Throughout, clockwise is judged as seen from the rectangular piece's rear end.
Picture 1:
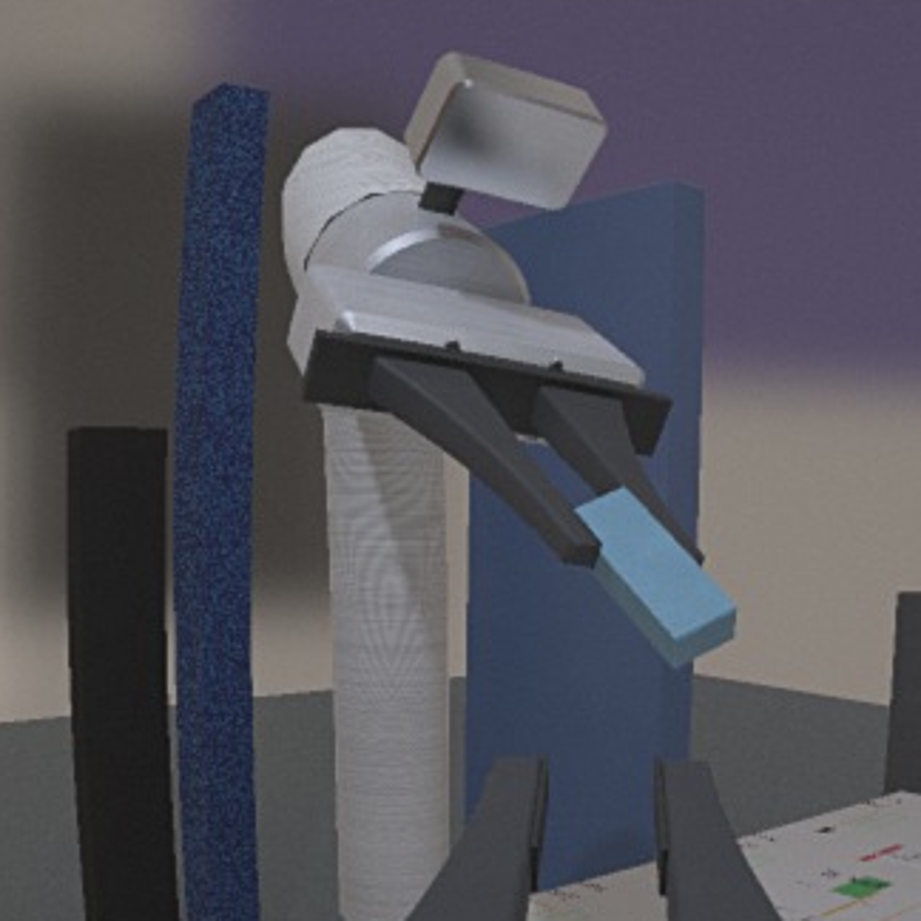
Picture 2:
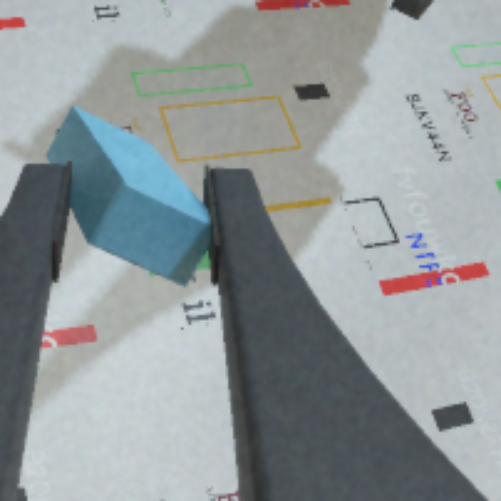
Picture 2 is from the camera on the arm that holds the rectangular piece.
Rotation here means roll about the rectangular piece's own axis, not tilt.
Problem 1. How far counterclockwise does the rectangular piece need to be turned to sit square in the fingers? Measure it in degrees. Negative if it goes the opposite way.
28

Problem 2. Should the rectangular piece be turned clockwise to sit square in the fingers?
no
